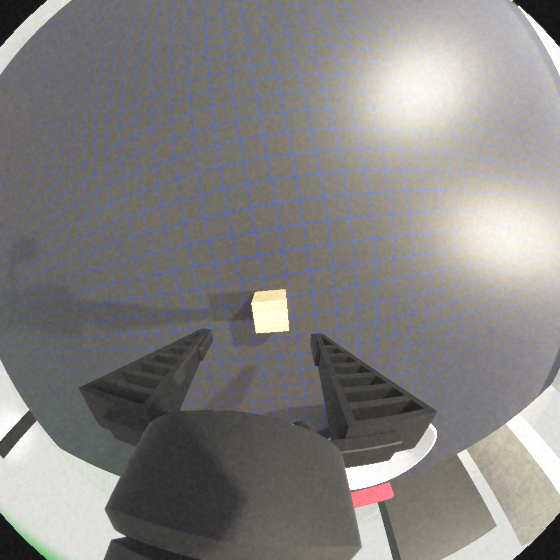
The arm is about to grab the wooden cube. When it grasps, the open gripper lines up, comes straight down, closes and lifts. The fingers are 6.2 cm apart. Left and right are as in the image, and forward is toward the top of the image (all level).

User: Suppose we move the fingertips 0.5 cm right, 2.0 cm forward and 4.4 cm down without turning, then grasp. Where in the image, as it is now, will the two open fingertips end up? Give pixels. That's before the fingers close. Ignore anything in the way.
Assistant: (231, 285) and (310, 287)

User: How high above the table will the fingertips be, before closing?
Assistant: 0.8 cm

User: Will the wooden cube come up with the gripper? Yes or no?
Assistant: No
